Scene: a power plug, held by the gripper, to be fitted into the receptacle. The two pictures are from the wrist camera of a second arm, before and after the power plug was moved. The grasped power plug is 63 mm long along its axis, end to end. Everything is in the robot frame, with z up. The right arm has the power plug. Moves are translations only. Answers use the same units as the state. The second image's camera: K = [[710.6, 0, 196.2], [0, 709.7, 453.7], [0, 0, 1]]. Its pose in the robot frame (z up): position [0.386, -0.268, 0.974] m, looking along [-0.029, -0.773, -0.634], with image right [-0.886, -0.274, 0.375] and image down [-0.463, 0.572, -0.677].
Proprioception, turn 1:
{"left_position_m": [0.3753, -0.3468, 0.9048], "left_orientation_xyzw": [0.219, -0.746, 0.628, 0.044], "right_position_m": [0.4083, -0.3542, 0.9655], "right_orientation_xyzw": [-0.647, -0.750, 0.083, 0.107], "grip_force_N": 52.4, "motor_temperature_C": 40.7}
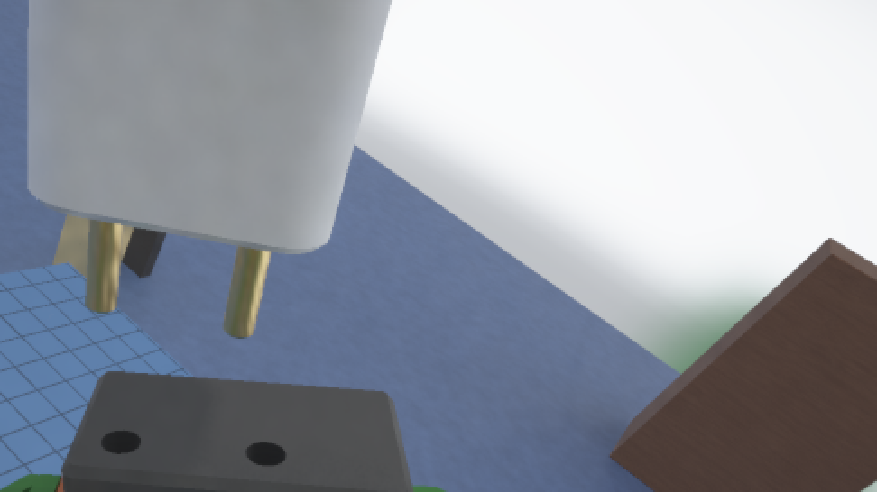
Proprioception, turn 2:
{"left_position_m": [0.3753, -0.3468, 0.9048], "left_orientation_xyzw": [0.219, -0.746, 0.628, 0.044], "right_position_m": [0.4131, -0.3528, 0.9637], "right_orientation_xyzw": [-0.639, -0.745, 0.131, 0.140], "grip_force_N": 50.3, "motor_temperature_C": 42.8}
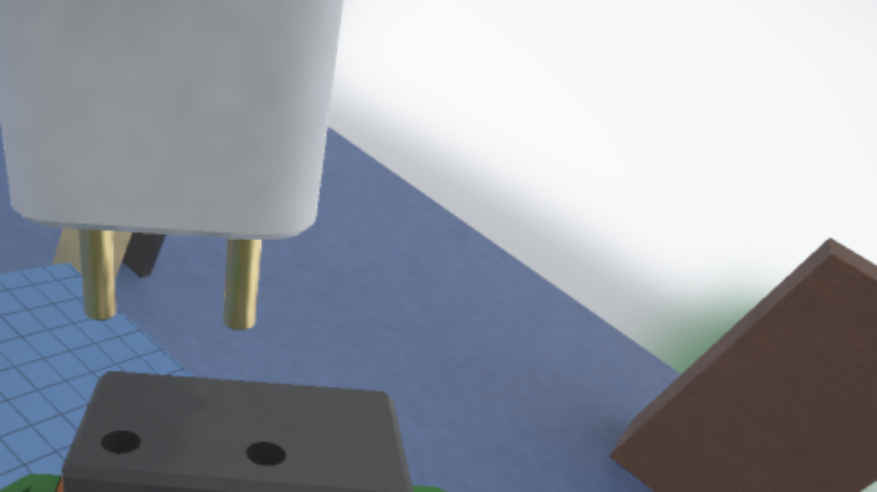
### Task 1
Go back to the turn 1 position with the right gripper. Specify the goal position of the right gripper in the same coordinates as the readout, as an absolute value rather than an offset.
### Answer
[0.4083, -0.3542, 0.9655]

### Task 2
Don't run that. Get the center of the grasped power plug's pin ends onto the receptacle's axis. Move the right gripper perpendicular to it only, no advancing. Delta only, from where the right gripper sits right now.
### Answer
[-0.0068, 0.0126, 0.0027]

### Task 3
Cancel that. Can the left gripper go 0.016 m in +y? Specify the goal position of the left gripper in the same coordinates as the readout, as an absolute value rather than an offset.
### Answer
[0.3753, -0.3308, 0.9048]
